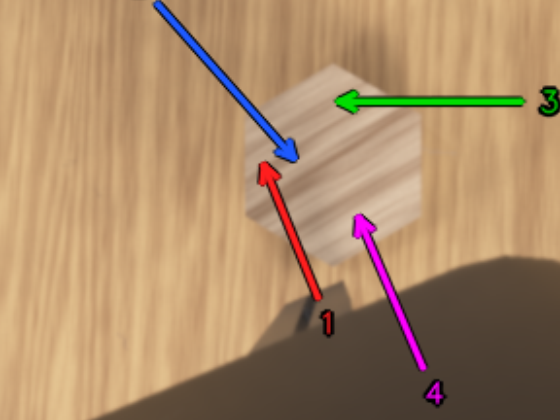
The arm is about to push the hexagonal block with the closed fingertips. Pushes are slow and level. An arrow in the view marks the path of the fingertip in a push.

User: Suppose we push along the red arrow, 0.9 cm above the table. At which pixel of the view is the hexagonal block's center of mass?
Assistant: (335, 163)

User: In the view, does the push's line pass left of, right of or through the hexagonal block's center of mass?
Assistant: Left of it

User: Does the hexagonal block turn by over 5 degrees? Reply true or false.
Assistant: true
